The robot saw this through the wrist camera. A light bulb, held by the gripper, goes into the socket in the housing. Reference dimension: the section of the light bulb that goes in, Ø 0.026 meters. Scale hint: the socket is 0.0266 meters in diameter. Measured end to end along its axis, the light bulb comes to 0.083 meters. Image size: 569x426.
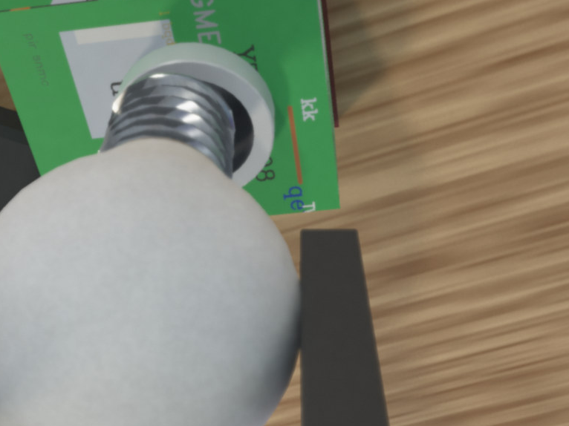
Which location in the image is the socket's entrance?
(192, 133)

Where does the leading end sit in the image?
(173, 125)

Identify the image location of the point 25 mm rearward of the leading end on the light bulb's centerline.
(160, 196)

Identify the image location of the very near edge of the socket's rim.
(202, 80)

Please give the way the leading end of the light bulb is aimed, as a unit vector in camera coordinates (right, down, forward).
[0.00, -0.63, 0.78]

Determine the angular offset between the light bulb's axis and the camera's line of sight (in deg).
32

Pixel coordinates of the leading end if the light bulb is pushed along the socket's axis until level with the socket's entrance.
(176, 108)

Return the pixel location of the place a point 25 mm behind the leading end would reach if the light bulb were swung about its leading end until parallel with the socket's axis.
(159, 197)

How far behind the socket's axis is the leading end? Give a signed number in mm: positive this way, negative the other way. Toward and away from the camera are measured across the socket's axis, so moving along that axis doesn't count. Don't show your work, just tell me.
-5.5

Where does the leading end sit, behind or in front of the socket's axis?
In front

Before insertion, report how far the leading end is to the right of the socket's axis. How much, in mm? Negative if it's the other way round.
-4.3

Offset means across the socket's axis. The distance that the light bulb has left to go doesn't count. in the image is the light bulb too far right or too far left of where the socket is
too far left

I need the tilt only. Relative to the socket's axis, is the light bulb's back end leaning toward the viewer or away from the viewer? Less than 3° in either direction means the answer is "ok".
ok
